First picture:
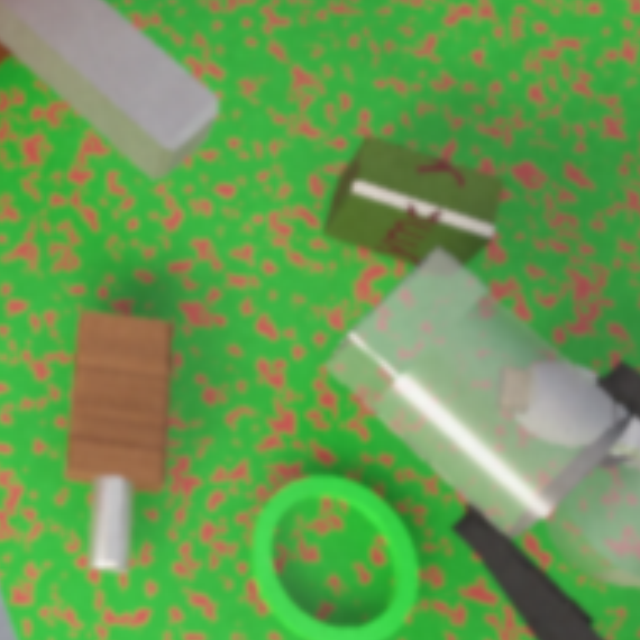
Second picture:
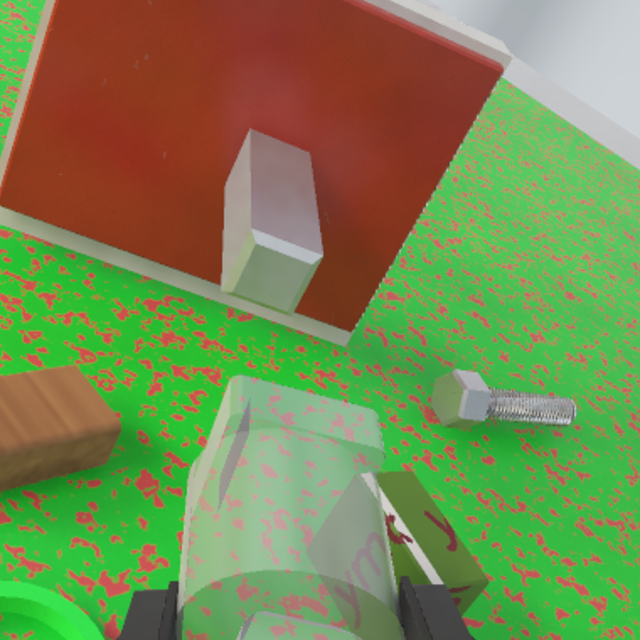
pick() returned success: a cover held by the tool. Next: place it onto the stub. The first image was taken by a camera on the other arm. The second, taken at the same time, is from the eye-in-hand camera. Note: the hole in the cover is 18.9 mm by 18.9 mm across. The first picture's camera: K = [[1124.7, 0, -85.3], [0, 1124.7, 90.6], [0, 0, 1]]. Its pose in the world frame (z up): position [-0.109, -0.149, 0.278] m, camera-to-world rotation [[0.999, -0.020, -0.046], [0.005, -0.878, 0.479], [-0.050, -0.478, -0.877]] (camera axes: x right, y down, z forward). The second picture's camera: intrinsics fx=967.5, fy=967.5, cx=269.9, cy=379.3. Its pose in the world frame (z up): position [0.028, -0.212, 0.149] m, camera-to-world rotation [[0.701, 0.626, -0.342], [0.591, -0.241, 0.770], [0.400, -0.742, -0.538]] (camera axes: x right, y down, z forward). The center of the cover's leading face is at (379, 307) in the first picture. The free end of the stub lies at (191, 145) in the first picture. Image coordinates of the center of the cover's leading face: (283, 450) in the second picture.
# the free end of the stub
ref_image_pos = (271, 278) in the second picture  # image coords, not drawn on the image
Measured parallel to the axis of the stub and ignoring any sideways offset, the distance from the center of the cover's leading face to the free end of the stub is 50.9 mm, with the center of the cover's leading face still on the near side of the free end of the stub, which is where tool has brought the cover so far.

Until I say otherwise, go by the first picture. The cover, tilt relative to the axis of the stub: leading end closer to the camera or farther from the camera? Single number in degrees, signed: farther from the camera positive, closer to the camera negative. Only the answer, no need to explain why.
+3
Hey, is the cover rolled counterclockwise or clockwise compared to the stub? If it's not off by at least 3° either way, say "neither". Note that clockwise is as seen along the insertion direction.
Counterclockwise
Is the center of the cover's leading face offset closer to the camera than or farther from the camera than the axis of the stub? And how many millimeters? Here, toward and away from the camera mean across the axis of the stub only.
7 mm farther
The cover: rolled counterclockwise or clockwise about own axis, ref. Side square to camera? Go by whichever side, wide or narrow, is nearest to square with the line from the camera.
Clockwise
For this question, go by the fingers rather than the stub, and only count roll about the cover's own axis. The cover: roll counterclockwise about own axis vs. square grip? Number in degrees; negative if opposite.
-18
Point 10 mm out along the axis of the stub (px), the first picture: (225, 175)
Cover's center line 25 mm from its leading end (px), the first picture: (481, 397)
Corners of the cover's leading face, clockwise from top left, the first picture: (346, 334), (441, 242), (409, 284), (323, 368)
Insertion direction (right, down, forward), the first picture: [-0.66, -0.65, 0.39]
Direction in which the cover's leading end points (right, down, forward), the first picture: [-0.63, -0.64, 0.44]
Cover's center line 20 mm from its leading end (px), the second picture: (286, 523)
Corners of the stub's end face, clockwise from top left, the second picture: (256, 243), (312, 264), (287, 311), (232, 292)
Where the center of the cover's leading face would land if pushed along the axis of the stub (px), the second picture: (276, 304)
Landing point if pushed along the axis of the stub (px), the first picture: (197, 147)
